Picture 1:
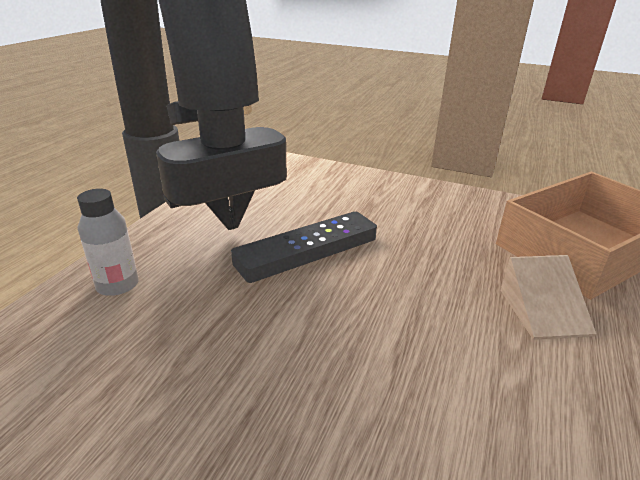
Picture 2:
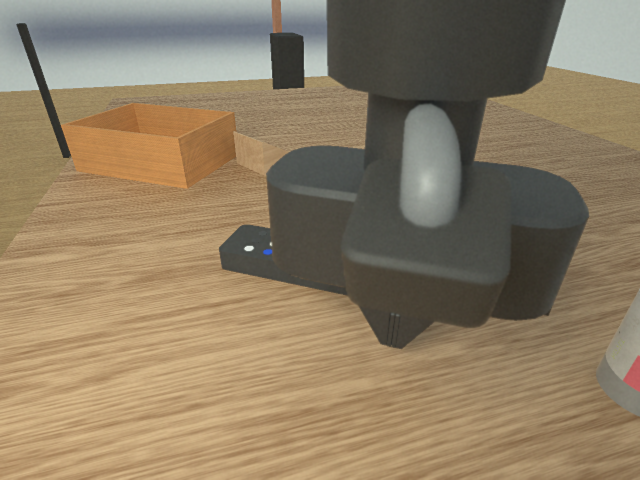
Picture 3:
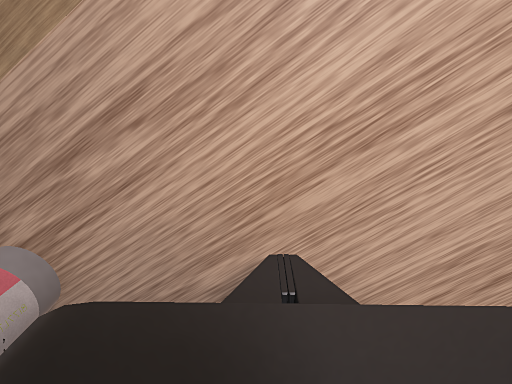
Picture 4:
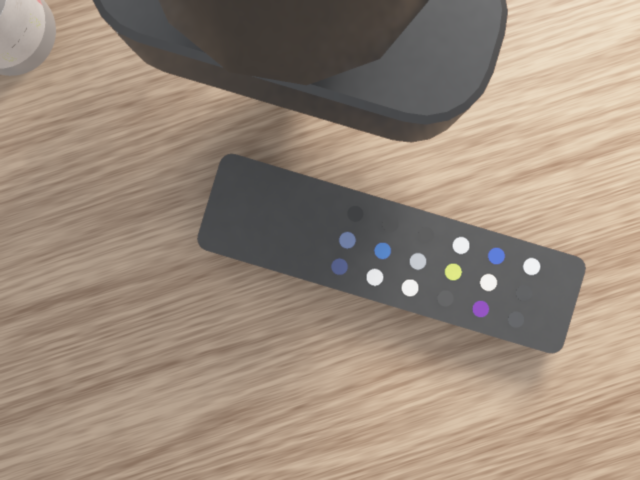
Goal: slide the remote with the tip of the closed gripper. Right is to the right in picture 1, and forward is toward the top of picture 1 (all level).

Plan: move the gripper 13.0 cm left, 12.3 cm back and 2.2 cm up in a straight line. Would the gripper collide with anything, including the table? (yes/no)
yes
